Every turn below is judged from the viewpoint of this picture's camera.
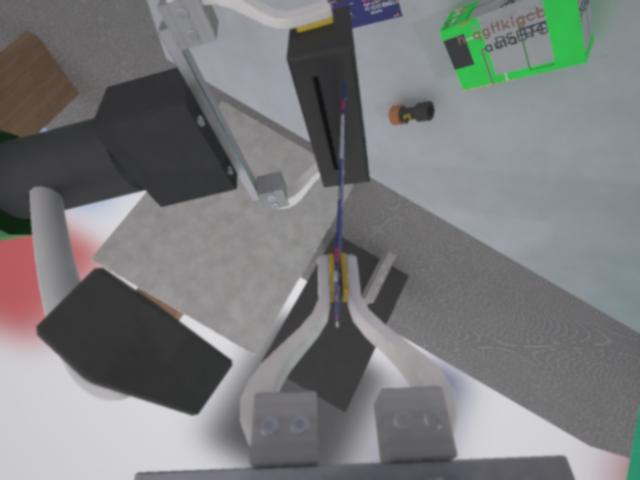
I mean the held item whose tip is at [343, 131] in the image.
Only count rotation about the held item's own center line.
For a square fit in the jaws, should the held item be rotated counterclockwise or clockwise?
clockwise
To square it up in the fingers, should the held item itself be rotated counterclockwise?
no
